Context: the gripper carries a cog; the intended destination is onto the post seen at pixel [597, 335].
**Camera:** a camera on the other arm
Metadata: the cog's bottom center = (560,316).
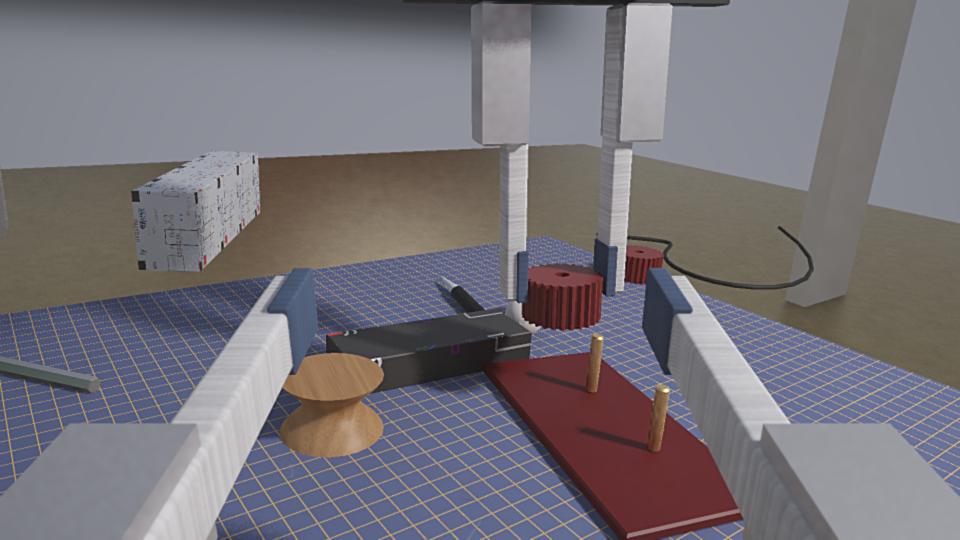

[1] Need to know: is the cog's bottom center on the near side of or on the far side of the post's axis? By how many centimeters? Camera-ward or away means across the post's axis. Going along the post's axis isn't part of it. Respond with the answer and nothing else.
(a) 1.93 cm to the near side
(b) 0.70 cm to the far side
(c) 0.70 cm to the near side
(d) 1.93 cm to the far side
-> c

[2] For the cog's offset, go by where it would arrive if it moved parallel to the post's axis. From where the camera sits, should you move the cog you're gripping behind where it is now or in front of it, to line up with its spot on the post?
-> Behind

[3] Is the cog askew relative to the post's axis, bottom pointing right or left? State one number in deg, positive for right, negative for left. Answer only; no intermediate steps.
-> 4

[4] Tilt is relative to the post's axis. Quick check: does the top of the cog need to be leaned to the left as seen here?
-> No.

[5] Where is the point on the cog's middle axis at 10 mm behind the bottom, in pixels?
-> (561,295)

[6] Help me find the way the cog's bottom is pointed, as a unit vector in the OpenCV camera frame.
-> [0.00, 0.96, 0.29]

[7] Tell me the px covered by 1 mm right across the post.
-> 2.2

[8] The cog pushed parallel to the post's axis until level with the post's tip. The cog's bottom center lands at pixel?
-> (558,336)

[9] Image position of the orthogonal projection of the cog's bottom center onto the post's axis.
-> (600,315)

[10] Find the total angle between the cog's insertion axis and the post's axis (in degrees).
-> 4°
